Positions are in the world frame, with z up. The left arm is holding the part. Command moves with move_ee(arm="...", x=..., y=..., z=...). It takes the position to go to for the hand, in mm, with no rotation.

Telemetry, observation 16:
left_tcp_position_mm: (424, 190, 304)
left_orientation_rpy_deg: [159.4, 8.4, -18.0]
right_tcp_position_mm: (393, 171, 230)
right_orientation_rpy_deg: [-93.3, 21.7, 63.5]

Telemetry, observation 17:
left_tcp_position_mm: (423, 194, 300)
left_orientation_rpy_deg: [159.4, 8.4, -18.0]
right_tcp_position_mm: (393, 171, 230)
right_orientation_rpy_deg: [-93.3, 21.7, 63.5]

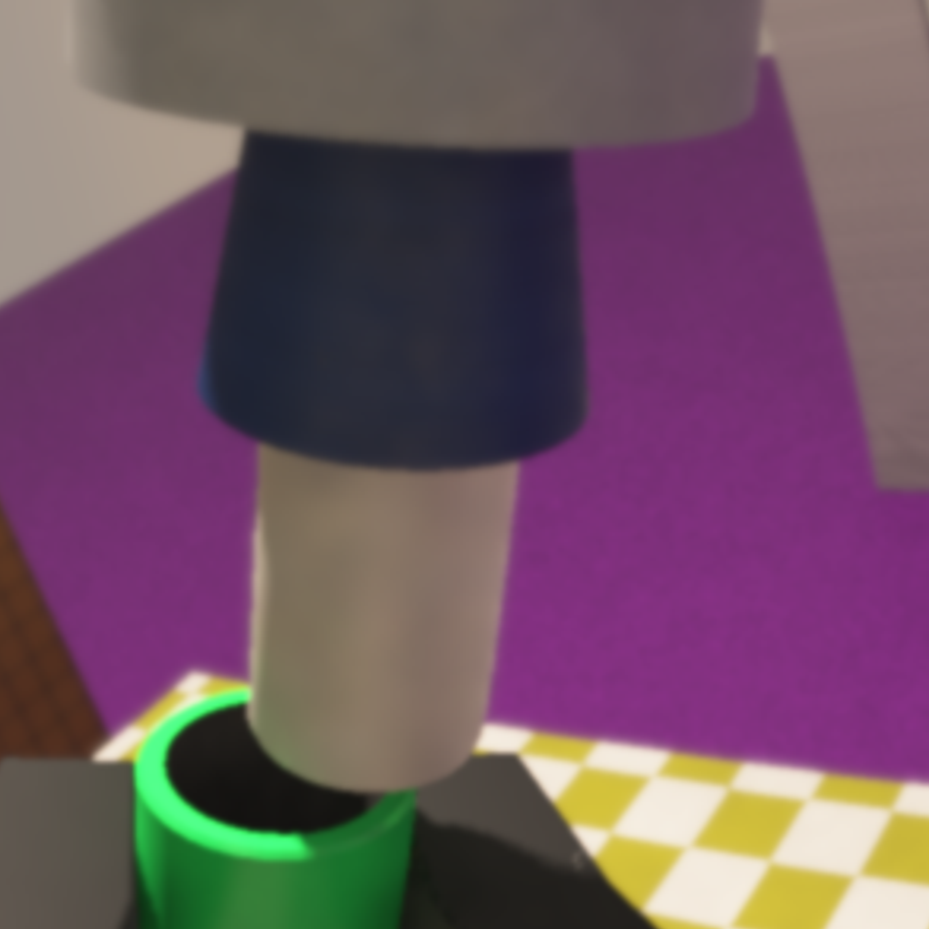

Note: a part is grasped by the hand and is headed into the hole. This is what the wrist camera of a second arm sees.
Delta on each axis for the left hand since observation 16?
(-1, 4, -4)
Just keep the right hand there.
move_ee(arm="right", x=393, y=171, z=230)
